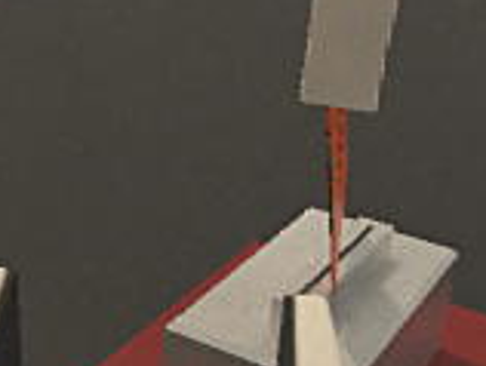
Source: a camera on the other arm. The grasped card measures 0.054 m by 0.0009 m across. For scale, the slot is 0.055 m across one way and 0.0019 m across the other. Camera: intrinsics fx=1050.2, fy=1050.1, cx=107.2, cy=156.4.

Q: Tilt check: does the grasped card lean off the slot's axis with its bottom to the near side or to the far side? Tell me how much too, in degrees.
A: 18 degrees to the far side
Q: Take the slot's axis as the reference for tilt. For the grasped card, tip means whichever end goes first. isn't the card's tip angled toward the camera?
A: no
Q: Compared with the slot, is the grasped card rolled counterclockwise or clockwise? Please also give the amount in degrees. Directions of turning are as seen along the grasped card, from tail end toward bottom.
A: 19 degrees counterclockwise
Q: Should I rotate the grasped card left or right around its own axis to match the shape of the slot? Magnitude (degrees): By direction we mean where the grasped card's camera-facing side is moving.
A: 19 degrees left
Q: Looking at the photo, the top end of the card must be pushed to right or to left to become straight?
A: right
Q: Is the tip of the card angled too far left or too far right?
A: Too far right
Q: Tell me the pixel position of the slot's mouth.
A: x=338, y=258
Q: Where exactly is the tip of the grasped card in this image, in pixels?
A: x=340, y=227
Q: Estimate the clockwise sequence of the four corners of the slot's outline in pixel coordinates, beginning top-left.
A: x=296, y=294, x=368, y=225, x=374, y=227, x=303, y=296
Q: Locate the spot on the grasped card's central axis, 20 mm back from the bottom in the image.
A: x=338, y=173
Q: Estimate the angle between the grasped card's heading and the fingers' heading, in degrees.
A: 19
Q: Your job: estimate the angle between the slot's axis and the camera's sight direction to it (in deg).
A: 64
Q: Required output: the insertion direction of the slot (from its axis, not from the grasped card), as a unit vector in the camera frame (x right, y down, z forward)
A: [-0.06, 0.92, 0.38]
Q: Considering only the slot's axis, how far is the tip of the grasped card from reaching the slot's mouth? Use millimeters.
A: 9 mm
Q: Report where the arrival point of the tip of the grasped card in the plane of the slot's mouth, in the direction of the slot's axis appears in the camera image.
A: x=335, y=256
